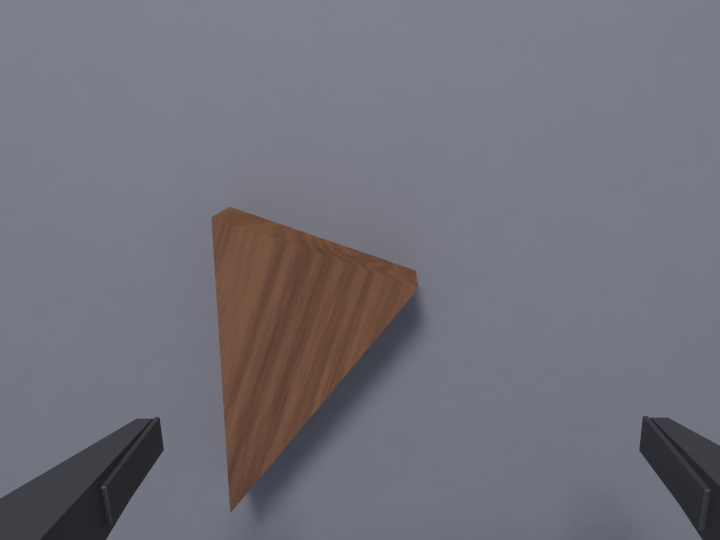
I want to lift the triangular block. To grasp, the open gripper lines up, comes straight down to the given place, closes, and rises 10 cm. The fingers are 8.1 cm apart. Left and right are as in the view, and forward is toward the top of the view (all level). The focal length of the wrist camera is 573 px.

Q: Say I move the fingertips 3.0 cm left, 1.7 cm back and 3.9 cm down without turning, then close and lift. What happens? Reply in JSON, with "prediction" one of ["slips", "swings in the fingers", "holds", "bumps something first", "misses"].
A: {"prediction": "holds"}

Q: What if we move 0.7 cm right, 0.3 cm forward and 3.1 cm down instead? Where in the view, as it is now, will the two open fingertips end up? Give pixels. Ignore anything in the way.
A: (244, 349) and (615, 346)

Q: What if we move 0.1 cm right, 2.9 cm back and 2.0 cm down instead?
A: (214, 500) and (588, 503)

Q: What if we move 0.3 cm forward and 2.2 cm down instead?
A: (201, 364) and (596, 362)
